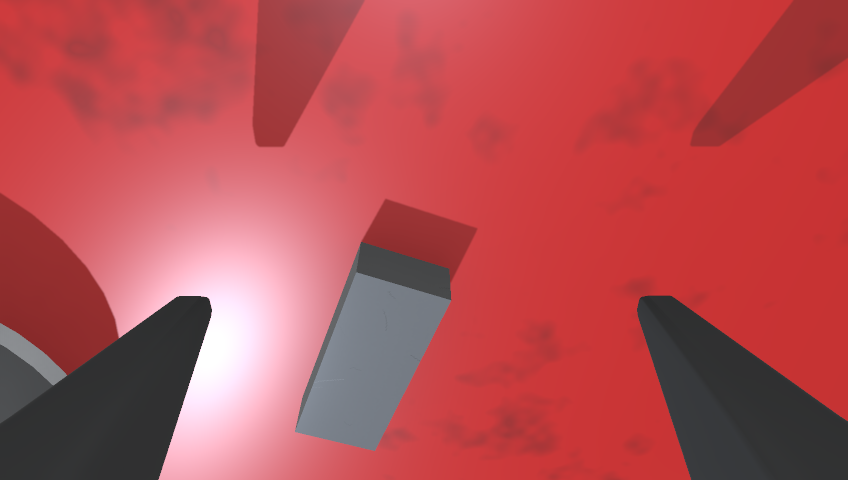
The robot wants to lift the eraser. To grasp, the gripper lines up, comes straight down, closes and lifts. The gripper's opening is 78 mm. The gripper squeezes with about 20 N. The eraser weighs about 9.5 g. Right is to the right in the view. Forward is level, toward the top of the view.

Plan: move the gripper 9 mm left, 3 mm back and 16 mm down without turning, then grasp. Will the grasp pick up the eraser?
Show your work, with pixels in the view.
Open fingertips: (193, 266) and (569, 266)
Their height above the table: 7 mm
Way in: clear.
The fingers overlap it by 4 mm from their tips.
They meet a corner or a slope.
That's too steep for friction to hold.
Answer: No.

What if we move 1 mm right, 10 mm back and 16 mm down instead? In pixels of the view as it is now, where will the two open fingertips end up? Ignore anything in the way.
(244, 295) and (610, 294)

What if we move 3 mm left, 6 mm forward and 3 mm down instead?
(194, 266) and (625, 265)

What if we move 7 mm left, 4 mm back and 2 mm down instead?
(179, 312) and (592, 312)

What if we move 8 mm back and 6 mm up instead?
(209, 362) and (639, 362)
